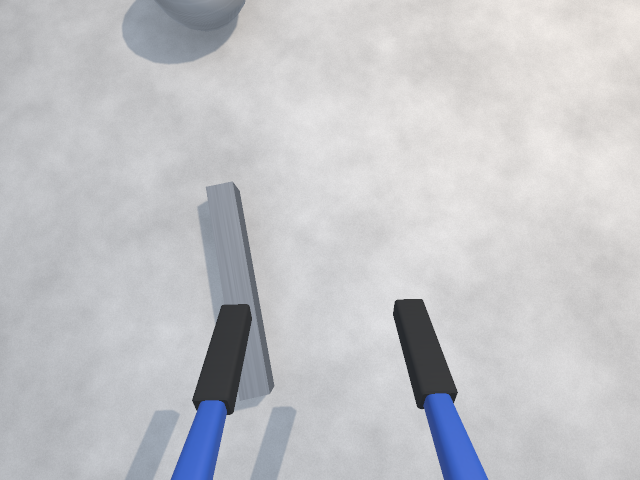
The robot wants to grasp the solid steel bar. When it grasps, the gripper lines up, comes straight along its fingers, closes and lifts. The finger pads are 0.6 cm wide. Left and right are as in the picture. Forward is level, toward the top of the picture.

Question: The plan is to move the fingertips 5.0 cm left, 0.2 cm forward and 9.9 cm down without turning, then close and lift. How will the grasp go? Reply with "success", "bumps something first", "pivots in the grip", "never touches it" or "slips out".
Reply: success

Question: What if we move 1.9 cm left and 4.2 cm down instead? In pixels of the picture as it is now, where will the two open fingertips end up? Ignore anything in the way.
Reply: (229, 308) and (336, 305)

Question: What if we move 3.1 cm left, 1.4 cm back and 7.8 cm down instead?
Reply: (225, 331) and (313, 328)

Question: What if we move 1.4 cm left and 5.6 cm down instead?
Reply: (247, 308) and (345, 305)

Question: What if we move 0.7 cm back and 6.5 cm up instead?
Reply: (168, 369) and (477, 360)
